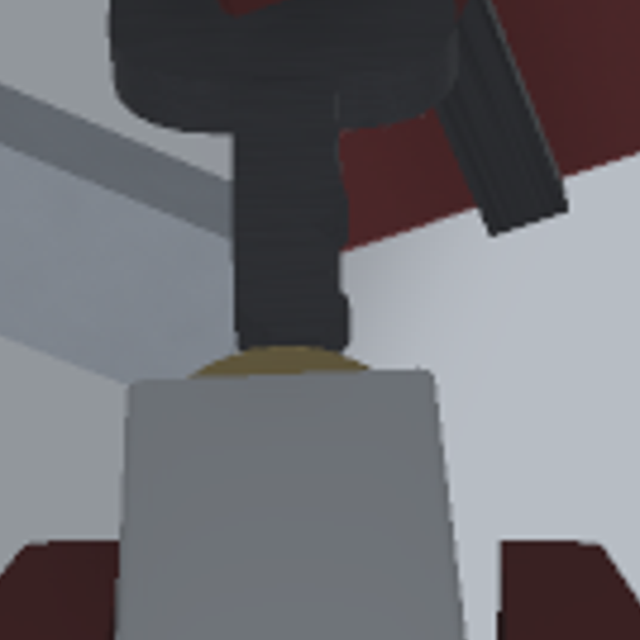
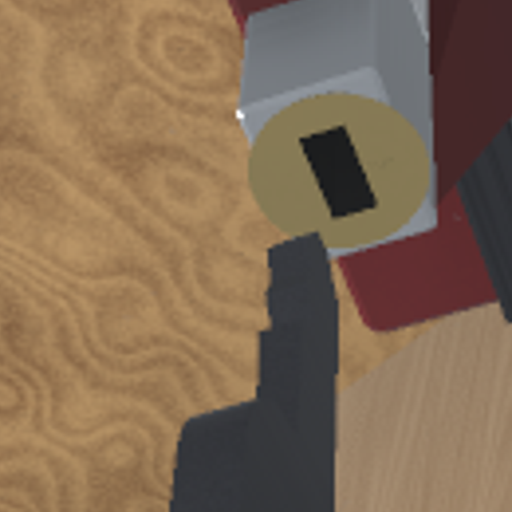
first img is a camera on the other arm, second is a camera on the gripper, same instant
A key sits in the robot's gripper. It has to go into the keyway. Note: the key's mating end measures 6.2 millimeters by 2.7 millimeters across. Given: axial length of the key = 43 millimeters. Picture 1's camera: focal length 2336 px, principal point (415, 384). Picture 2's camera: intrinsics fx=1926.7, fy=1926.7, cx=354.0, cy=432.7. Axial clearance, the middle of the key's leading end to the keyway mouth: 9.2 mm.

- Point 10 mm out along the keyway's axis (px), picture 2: (336, 258)
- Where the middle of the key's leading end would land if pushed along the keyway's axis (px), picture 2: (307, 170)
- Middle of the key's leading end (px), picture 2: (303, 248)
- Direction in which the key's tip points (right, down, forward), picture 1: [0.07, 0.62, -0.78]
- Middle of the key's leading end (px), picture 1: (300, 360)
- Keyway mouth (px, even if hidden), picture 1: (284, 454)
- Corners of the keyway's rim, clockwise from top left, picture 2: (298, 138), (344, 124), (378, 206), (333, 219)
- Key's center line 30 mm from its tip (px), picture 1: (284, 44)
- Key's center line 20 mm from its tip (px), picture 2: (292, 455)
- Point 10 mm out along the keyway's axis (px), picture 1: (279, 319)
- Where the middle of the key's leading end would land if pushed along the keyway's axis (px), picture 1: (306, 485)
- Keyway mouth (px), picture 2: (338, 172)
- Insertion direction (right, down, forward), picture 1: [0.07, 0.63, -0.78]
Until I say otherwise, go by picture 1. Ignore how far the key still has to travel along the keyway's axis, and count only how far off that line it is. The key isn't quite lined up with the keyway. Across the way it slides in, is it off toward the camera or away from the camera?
away
